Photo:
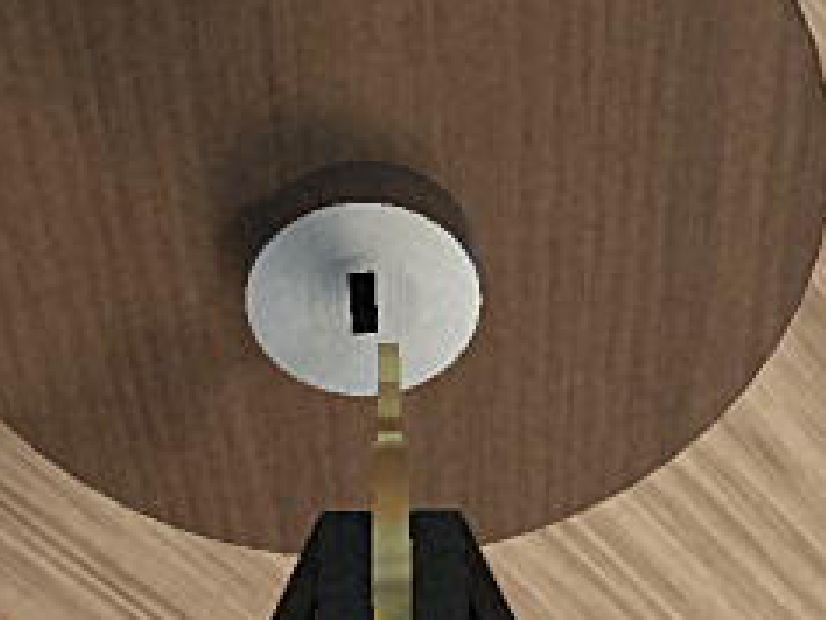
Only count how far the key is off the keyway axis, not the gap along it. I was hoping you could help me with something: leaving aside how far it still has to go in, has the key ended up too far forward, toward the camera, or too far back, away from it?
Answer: back

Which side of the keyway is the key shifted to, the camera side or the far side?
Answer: The far side, 2.4 mm.

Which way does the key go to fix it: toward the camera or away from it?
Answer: Toward the camera, 2.4 mm.

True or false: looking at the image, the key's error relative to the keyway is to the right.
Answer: True
